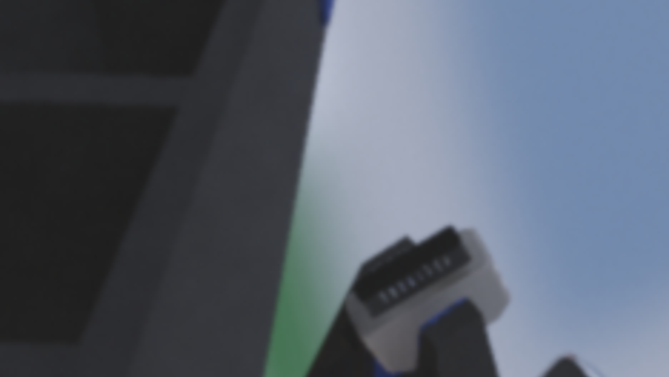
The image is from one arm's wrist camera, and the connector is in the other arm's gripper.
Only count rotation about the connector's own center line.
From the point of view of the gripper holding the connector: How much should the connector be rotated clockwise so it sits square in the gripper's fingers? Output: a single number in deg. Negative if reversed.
14.2
